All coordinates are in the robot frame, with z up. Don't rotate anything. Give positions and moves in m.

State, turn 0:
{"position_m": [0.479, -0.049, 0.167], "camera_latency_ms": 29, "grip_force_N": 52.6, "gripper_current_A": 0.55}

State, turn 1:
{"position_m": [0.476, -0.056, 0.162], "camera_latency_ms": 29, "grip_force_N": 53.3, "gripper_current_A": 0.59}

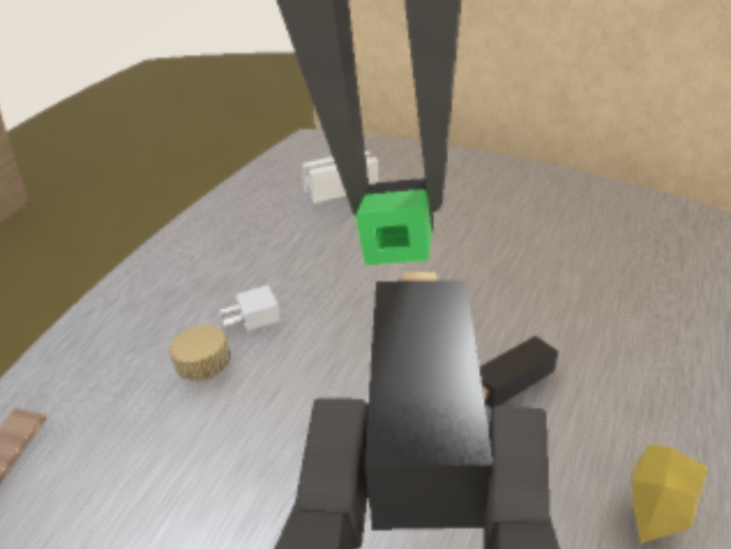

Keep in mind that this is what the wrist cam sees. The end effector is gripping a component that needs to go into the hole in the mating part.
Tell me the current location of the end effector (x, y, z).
[0.476, -0.056, 0.162]
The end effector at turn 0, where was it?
[0.479, -0.049, 0.167]
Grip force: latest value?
53.3 N
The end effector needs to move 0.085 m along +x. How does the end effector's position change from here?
[0.085, 0.000, 0.000]
